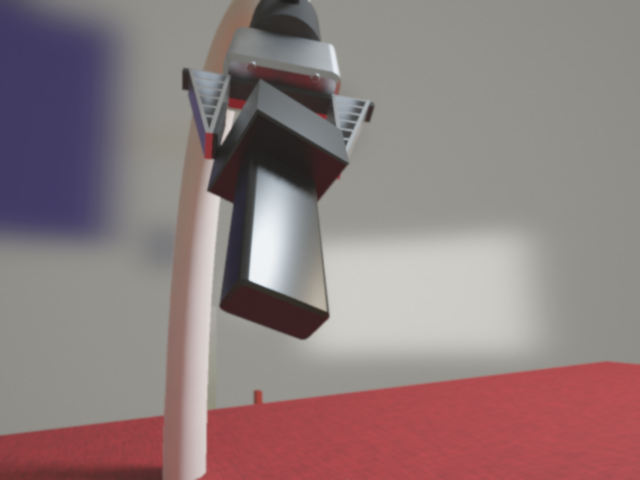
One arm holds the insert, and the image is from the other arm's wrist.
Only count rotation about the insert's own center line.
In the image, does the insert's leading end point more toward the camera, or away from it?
Toward
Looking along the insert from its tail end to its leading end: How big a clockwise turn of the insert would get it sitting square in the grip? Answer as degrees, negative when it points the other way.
23
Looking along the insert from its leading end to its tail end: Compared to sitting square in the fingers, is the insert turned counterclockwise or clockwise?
Clockwise
